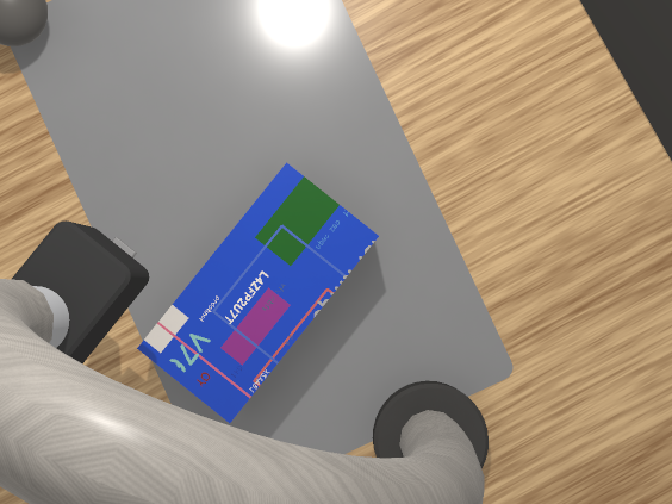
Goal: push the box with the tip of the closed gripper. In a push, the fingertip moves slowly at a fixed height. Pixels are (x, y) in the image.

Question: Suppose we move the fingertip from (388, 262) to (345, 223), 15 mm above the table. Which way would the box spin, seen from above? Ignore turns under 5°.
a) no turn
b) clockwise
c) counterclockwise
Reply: c
